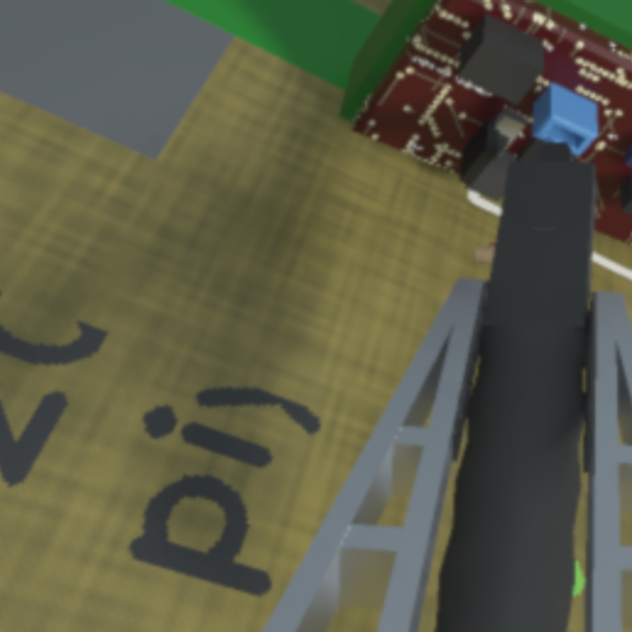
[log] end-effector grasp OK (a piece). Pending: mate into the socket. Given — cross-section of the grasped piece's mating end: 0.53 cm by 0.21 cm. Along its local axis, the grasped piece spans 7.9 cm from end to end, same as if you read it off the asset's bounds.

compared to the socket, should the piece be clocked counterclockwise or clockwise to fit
clockwise
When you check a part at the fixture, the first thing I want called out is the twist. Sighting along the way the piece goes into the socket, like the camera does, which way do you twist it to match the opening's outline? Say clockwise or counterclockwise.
clockwise
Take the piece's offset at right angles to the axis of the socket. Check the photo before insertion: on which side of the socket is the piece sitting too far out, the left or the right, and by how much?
The left, 1 mm
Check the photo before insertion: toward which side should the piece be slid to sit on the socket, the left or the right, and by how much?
The right, 1 mm
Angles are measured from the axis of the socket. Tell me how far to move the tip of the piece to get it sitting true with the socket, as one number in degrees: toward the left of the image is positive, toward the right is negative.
5°
